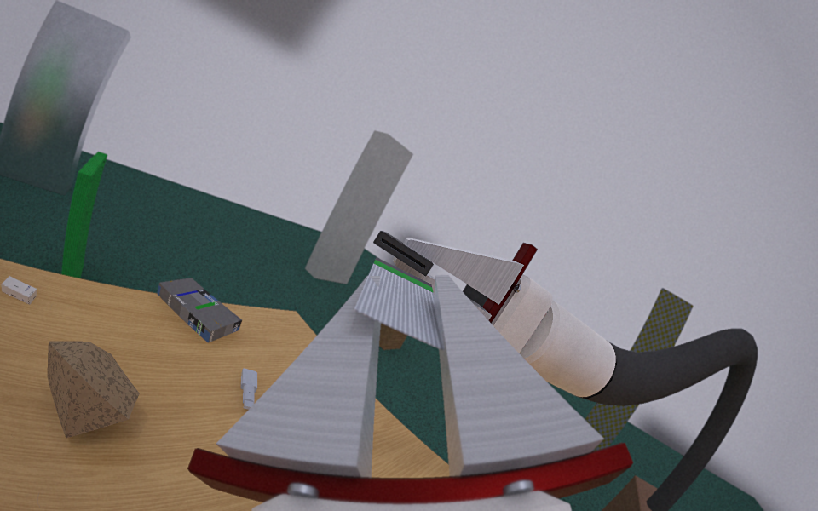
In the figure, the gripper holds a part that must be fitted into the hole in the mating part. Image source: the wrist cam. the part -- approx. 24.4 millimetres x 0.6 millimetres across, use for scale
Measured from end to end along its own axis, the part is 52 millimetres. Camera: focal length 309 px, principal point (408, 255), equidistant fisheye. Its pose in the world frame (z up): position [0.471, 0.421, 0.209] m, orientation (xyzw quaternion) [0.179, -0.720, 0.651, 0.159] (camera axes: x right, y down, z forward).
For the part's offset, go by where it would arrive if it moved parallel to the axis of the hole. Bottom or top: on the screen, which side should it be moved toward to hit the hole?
top
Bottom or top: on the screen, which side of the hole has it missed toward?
bottom
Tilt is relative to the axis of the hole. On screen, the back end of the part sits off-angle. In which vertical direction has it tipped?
Down
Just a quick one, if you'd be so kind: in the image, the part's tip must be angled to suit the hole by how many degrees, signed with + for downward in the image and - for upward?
+10°
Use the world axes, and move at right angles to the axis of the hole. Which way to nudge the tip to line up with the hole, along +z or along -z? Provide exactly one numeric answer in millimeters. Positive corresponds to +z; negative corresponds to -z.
5
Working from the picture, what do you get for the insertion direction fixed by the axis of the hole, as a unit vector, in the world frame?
[0.00, -1.00, -0.05]
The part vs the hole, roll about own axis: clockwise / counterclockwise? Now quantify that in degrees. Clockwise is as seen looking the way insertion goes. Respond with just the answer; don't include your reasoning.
5° counterclockwise
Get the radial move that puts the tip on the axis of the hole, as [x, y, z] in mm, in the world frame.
[4.3, -0.2, 4.5]
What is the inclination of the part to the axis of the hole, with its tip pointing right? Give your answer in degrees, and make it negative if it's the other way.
-2
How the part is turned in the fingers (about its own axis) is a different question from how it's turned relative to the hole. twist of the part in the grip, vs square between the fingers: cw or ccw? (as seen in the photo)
cw
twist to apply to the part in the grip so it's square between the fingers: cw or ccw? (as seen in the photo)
ccw
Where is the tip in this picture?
(403, 271)
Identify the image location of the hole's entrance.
(403, 253)
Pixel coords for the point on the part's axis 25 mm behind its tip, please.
(403, 292)
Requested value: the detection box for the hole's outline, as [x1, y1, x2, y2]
[380, 238, 425, 268]
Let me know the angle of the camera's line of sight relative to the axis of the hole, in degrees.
4
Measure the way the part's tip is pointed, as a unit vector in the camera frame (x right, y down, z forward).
[-0.01, -0.22, 0.98]
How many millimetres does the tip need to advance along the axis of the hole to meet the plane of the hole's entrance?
Unclear from nearly end-on: probably 24 to 40 mm. A look from the side would help.
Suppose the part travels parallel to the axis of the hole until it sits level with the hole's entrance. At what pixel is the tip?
(406, 265)
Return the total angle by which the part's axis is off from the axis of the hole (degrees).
10
